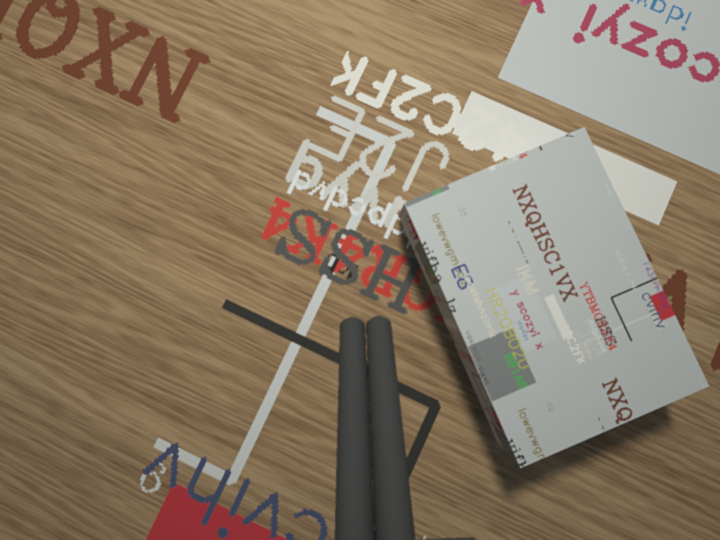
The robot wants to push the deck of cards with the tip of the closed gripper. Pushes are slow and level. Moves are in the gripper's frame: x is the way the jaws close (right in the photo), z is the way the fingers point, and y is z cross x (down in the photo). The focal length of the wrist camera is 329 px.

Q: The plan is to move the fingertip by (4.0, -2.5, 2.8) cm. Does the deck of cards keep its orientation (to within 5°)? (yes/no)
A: no
